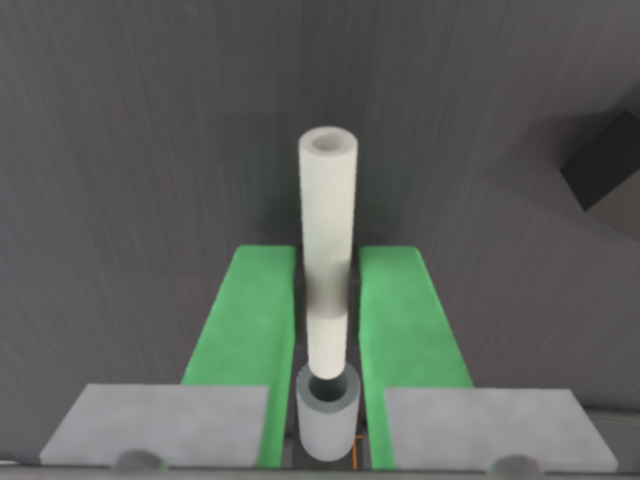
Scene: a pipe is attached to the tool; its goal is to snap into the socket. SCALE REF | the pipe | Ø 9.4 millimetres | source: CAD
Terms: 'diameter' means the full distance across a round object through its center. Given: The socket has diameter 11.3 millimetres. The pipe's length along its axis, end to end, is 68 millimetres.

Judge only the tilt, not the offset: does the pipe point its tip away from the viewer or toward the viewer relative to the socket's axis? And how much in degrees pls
0 degrees

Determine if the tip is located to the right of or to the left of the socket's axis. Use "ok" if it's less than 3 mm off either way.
ok

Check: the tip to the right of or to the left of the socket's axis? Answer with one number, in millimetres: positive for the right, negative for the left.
-0.4

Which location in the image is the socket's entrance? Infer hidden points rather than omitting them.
(328, 383)

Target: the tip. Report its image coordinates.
(326, 362)

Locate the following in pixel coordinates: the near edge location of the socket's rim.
(327, 402)

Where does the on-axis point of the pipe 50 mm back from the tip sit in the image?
(327, 222)

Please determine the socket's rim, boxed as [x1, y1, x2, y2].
[308, 365, 348, 402]

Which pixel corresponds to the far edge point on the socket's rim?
(328, 365)

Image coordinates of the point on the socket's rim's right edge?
(348, 383)

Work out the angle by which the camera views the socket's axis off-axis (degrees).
28 degrees

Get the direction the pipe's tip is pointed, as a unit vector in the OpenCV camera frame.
[0.01, 0.71, 0.70]

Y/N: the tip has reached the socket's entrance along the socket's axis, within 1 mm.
no

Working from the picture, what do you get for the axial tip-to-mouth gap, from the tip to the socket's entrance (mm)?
11.0 mm

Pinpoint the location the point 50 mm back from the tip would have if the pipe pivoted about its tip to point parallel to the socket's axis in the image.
(327, 222)

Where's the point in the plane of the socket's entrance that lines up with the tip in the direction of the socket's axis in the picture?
(326, 383)
